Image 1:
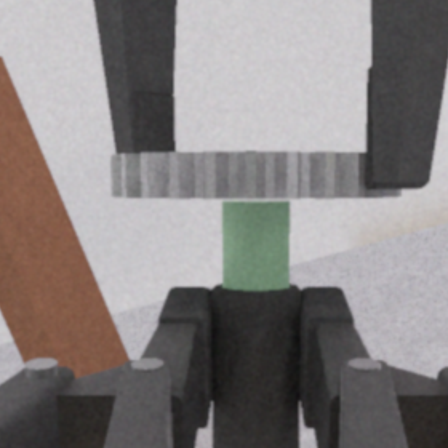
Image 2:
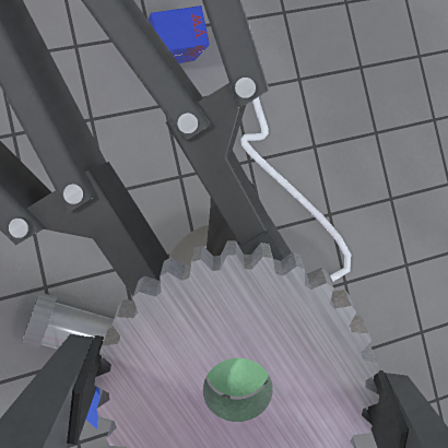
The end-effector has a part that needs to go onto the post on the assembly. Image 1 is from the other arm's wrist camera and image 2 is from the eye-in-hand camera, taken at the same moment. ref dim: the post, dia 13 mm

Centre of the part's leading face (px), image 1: [256, 196]
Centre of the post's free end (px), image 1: [255, 201]
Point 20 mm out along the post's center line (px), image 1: [255, 92]
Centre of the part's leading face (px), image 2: [237, 369]
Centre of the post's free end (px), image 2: [237, 367]
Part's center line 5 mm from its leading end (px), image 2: [237, 383]
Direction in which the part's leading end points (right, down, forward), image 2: [-0.02, -0.18, 0.98]
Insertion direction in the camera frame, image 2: [-0.02, -0.18, 0.98]
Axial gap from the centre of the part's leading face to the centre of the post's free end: 1 mm
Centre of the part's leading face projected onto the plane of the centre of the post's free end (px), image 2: [237, 367]
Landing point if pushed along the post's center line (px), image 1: [256, 201]
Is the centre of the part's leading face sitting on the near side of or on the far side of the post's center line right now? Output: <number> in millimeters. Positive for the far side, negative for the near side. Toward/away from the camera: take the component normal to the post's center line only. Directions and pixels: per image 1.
0
